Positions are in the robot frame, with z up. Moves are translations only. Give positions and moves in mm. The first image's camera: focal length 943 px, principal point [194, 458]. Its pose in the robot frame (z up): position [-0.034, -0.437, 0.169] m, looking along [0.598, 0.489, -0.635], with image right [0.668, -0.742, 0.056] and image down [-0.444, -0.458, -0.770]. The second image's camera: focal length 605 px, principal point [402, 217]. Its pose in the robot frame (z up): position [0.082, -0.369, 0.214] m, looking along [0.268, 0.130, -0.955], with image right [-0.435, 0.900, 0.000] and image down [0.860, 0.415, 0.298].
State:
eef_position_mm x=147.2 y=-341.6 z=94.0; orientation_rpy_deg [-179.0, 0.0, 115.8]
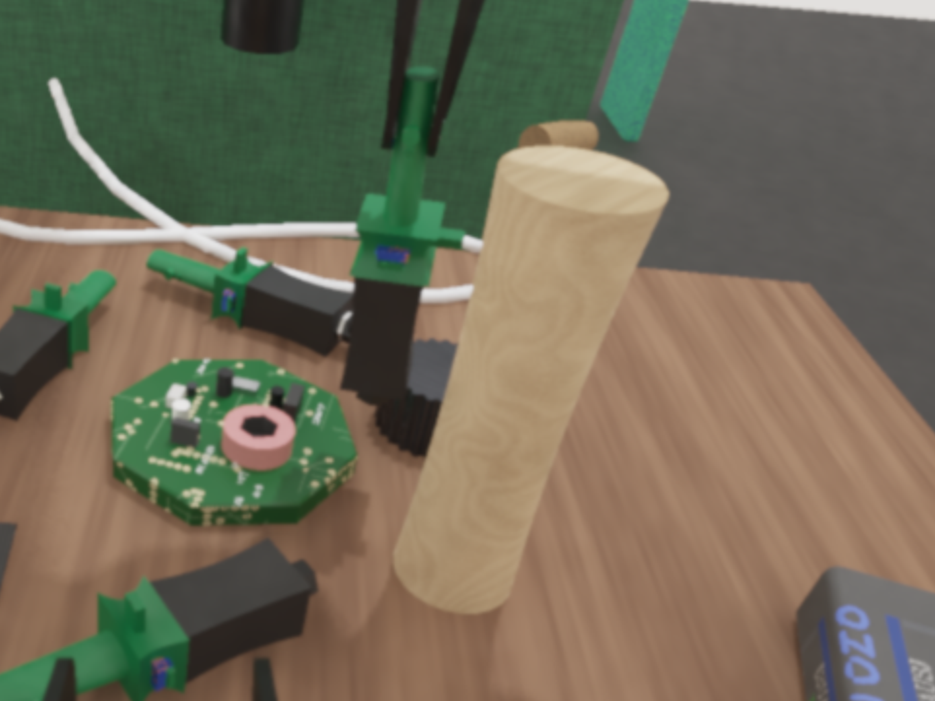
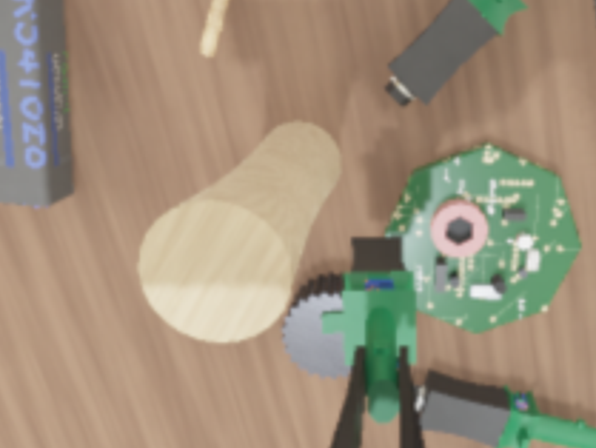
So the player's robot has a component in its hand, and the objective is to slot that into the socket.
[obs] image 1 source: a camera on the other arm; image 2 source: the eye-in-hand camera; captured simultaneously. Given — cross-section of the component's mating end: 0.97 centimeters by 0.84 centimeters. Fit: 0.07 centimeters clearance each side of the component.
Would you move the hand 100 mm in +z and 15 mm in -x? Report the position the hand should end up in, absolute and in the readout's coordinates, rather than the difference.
x=132.2 y=-341.6 z=194.0

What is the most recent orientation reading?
[-179.0, 0.0, 115.8]
